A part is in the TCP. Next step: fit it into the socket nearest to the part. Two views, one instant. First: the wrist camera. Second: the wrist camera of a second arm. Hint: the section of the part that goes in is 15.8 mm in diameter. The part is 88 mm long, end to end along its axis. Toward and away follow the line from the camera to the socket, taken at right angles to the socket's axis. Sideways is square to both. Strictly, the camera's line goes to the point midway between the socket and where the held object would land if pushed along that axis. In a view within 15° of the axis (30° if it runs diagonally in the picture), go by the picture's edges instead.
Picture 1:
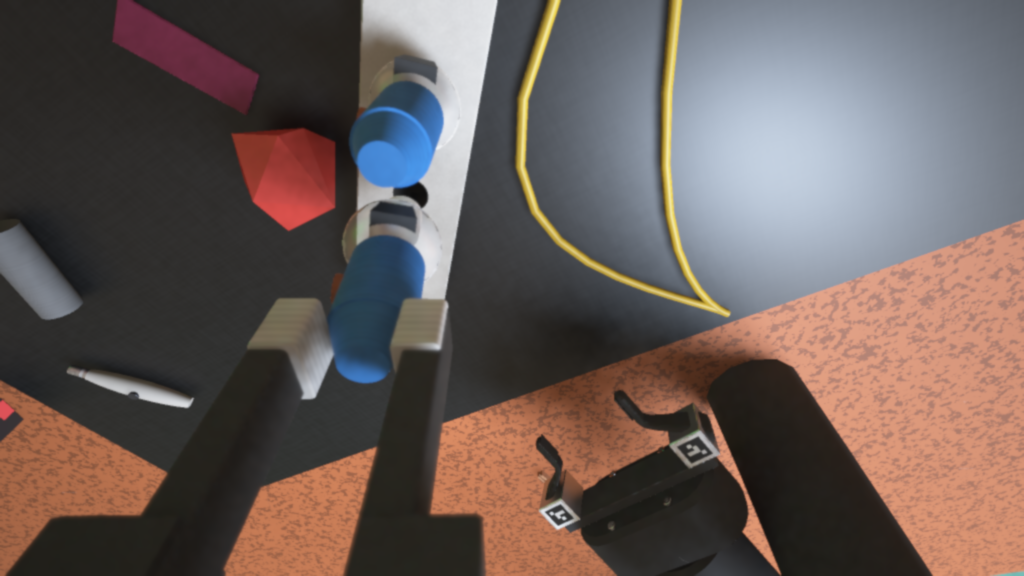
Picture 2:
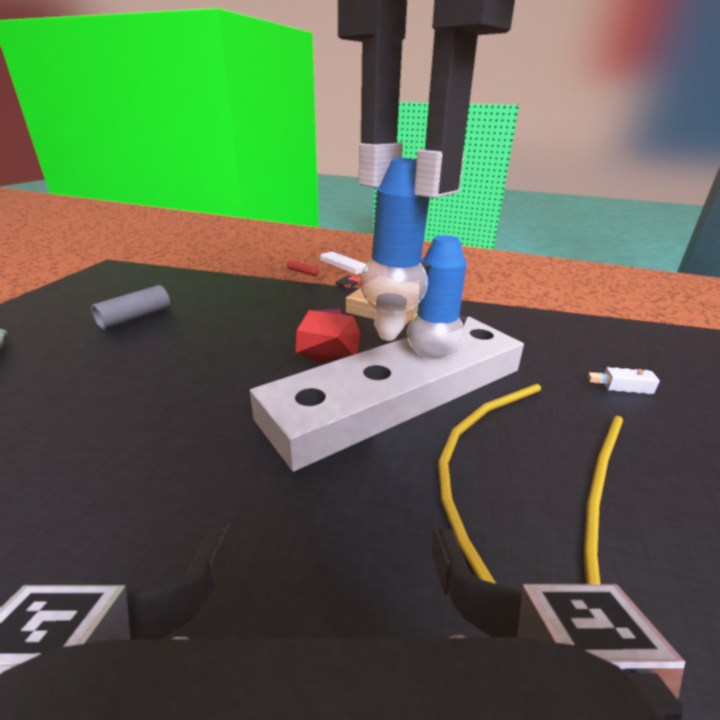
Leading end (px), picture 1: (404, 205)
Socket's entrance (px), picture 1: (410, 195)
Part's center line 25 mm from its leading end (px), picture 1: (396, 237)
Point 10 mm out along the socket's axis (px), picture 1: (406, 205)
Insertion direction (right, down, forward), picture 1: [-0.01, -0.60, 0.80]
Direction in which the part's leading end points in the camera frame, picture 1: [-0.07, -0.60, 0.80]
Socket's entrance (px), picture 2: (377, 372)
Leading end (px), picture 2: (387, 336)
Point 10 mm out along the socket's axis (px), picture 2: (377, 357)
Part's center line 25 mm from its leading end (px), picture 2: (392, 294)
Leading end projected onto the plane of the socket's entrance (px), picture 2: (385, 369)
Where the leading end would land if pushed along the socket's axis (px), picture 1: (412, 183)
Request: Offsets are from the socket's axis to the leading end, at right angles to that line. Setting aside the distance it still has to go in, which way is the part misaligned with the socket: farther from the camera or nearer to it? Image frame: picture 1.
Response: Nearer
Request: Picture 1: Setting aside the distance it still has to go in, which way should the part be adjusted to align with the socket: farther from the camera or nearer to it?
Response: Farther
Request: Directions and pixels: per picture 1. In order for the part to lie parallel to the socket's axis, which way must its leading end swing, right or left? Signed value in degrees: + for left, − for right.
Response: -3
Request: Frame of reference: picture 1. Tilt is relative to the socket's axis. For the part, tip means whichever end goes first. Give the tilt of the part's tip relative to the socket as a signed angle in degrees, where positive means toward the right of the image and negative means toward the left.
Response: -3°
